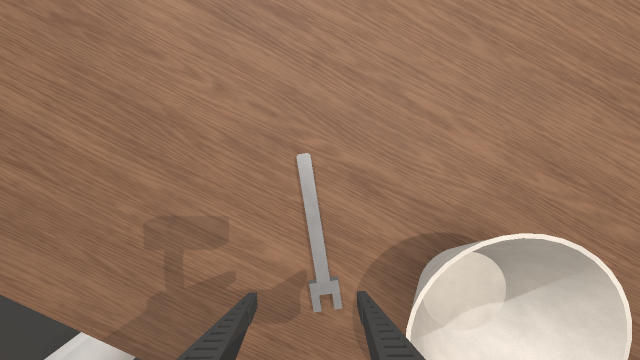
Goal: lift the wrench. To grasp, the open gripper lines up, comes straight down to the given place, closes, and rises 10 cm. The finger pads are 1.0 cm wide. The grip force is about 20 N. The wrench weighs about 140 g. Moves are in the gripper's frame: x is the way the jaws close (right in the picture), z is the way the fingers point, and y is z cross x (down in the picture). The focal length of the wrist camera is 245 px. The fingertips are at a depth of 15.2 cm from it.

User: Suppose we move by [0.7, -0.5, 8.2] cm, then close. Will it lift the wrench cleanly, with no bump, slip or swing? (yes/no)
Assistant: no

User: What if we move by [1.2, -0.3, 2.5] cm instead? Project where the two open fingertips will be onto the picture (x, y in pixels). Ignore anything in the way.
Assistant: [282, 275] and [368, 274]

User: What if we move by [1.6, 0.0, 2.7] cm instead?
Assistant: [288, 277] and [372, 276]
